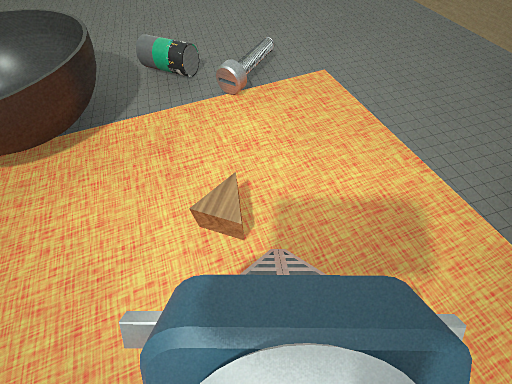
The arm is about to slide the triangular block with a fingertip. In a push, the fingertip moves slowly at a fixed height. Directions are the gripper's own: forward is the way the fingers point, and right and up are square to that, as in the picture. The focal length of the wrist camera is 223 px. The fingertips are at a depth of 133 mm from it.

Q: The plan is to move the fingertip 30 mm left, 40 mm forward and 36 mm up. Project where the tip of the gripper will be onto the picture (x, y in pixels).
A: [232, 181]

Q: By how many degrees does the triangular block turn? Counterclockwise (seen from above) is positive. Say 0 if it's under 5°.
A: 37

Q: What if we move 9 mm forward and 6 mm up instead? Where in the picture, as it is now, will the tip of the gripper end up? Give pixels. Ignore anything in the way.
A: [276, 238]
